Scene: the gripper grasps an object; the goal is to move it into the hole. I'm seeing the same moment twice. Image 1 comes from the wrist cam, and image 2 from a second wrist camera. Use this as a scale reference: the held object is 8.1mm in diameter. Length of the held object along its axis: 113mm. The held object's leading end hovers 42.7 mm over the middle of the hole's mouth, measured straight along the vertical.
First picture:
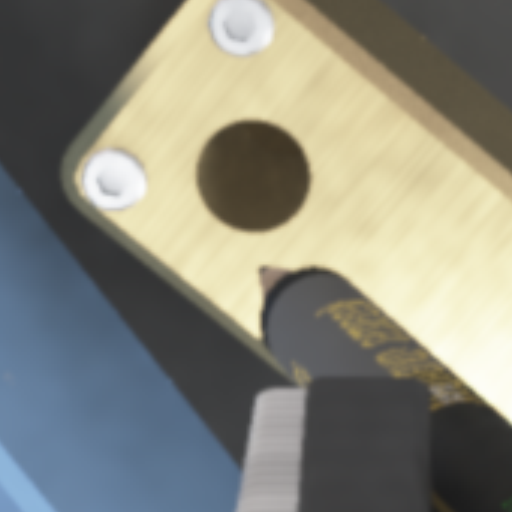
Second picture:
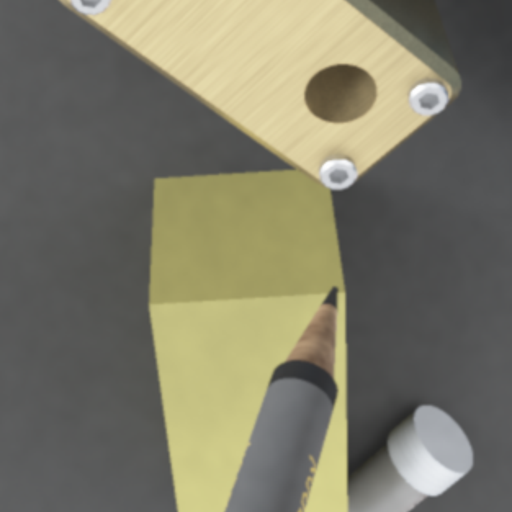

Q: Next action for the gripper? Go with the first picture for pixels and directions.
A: Swing the object's back end 18° left, pivoting on its leading end. Shift the object 5.1 mm left. Then guide it straight in.
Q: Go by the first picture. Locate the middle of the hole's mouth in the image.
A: (253, 176)
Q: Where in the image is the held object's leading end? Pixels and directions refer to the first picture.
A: (262, 269)
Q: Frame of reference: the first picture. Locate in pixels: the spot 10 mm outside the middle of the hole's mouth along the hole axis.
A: (242, 195)
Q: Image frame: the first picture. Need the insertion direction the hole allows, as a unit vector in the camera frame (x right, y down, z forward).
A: [0.00, -0.27, 0.96]
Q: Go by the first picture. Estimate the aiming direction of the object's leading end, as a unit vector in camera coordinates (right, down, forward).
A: [-0.31, -0.26, 0.92]
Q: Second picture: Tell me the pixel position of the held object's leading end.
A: (335, 288)
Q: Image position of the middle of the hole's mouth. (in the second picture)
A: (340, 94)
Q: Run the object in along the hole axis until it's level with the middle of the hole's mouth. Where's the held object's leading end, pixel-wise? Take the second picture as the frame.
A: (308, 95)
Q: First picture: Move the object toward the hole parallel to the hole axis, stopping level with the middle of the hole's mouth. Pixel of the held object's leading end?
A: (303, 173)
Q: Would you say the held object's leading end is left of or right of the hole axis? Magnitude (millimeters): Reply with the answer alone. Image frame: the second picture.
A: Left, 5.0 mm
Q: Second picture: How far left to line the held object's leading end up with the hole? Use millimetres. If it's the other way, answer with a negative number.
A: -5.0
